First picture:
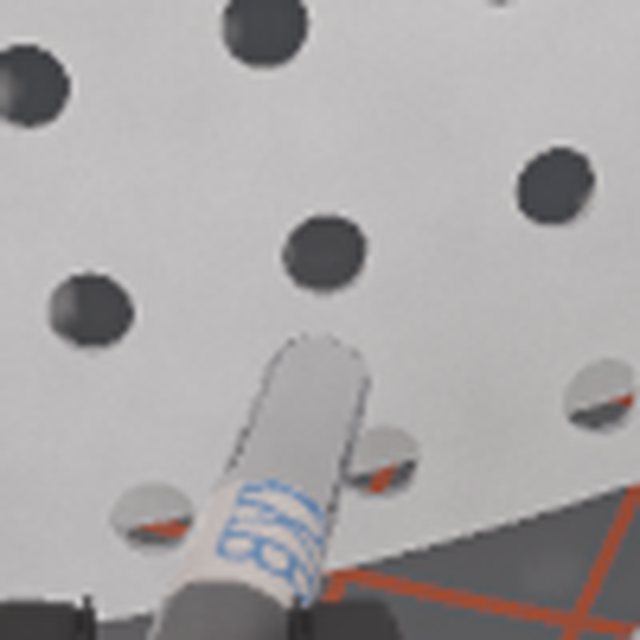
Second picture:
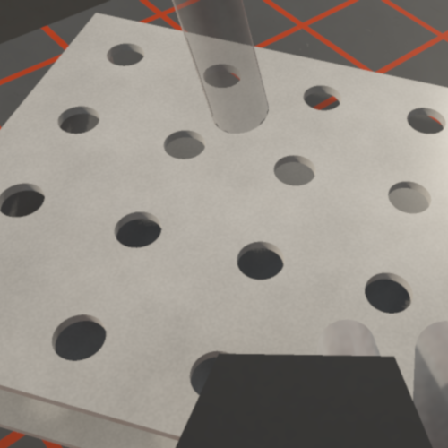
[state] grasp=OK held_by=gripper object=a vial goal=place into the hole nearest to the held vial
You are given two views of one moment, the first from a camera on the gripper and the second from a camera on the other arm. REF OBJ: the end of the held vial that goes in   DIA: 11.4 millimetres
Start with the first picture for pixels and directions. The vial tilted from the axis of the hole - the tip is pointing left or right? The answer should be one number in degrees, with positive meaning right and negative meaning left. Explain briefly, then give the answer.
Tip at (318, 379)
30 mm back along its center line: (270, 517)
If it were straight, that would be at (346, 501)
The difference has a component of 77.6 px left
At about 11.31 px/mm, that's 77.6 / 11.31 = 6.9 mm
Its tail end leans asin(6.9 / 30) = 13° that way, so its tip points right
Answer: +13
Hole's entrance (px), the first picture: (326, 255)
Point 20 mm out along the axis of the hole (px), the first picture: (340, 302)
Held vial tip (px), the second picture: (241, 116)
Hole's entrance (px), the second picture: (260, 260)
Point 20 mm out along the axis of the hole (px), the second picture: (261, 208)
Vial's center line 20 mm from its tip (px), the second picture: (215, 25)
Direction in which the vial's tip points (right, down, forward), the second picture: [0.17, 0.63, 0.76]
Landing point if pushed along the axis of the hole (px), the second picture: (244, 252)
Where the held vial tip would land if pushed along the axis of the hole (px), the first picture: (291, 257)
